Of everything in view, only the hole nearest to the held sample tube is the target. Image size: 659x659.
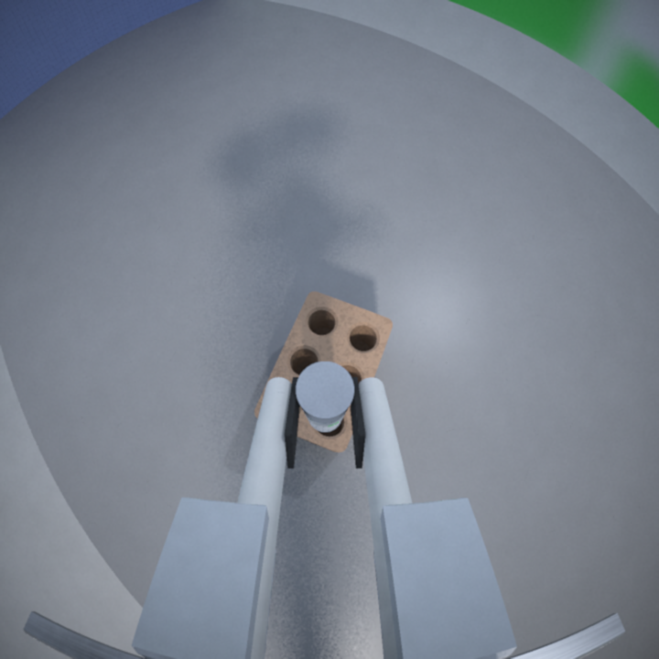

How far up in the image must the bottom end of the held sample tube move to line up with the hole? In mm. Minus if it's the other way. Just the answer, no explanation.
-0.7

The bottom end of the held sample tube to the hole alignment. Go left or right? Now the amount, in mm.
Right, 3.0 mm

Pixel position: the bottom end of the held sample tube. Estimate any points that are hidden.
(325,415)

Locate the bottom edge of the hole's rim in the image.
(329,436)

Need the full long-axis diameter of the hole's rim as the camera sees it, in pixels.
30 px

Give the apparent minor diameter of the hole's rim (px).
29 px

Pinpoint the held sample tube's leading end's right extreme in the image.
(340,415)

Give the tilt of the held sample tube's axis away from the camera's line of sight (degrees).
6°

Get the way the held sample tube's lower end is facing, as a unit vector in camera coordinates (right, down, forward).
[0.00, 0.36, 0.93]

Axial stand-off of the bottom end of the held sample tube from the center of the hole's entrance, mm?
Unclear when looking along the axis: probably 23 to 47 mm. A look from the side would settle it.

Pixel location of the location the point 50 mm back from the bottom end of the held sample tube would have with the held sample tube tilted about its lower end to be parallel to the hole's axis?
(324,403)

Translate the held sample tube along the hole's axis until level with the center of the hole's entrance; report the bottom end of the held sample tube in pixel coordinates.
(325,420)

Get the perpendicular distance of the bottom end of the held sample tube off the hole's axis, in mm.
3.1 mm
